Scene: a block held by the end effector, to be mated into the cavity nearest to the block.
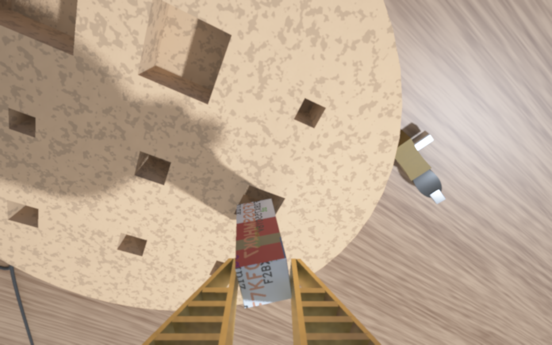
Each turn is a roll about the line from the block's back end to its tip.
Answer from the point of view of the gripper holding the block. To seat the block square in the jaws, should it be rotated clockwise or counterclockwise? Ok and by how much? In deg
9.8° clockwise

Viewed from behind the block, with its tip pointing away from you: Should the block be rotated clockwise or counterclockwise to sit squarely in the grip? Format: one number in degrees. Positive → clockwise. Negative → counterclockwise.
9.8

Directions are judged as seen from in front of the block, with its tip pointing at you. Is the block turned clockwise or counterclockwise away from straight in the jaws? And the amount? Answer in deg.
9.8° clockwise
